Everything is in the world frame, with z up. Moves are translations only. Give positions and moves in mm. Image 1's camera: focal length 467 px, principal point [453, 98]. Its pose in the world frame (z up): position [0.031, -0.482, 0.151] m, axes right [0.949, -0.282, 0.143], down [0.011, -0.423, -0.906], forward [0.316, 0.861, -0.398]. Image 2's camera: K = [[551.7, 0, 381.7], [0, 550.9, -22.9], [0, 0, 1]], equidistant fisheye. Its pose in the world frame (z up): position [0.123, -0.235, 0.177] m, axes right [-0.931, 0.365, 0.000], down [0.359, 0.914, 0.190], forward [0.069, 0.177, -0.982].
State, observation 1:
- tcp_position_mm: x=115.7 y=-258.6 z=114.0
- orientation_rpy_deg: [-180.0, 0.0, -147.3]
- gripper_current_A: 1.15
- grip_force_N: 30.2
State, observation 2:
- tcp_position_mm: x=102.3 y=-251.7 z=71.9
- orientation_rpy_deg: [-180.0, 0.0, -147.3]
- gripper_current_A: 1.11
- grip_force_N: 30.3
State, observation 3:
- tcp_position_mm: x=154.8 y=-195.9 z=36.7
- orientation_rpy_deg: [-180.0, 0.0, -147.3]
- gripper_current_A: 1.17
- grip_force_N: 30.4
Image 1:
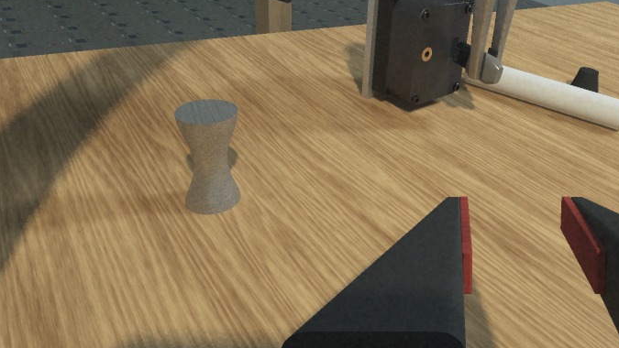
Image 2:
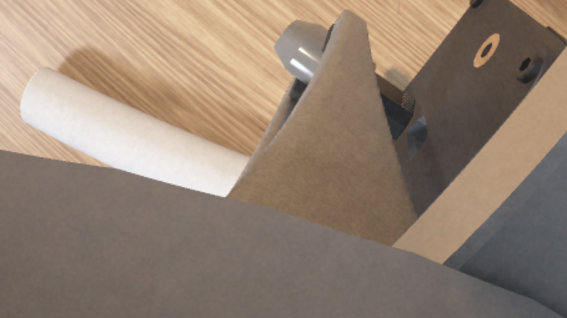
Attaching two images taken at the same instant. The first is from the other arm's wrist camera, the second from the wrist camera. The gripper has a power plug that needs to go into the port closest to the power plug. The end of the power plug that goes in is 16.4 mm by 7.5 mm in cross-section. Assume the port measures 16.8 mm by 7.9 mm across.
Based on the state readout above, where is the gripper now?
x=154.8 y=-195.9 z=36.7
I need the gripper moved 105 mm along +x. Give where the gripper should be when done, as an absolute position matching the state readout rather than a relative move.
x=259.8 y=-195.9 z=36.7
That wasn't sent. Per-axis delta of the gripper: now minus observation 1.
x=39.1 y=62.7 z=-77.3
